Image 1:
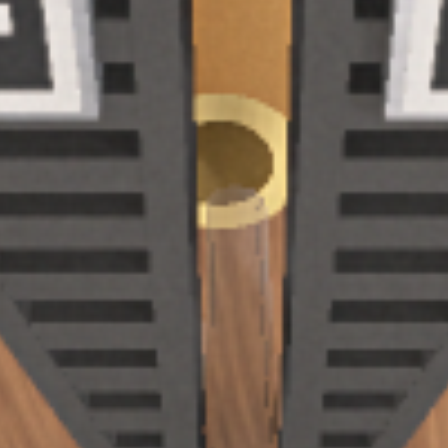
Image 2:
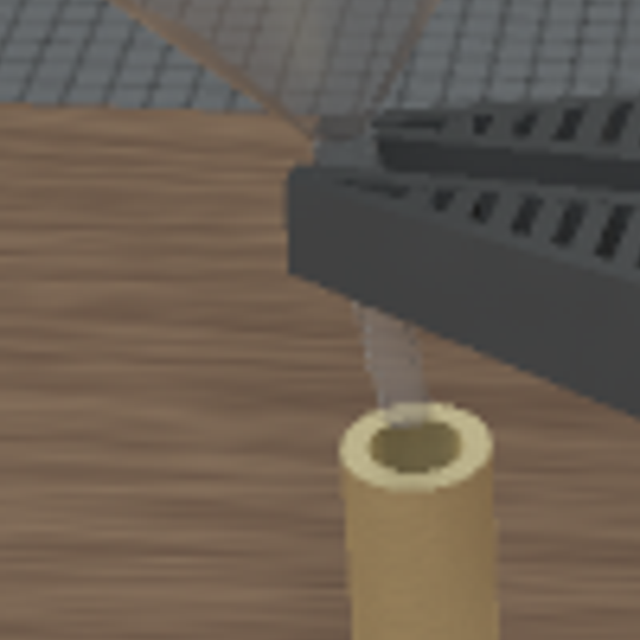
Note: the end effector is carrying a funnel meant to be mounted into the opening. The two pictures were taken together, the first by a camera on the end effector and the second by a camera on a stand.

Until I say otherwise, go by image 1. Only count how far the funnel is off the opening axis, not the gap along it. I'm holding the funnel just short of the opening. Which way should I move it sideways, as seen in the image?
Left.

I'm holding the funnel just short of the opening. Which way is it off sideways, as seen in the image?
Right.

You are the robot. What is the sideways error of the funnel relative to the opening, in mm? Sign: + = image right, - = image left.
+1.8 mm

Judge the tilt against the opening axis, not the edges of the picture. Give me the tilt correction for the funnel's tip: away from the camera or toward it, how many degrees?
Away from the camera, 8.7°

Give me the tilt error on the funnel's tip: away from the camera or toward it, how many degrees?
Toward the camera, 8.7°
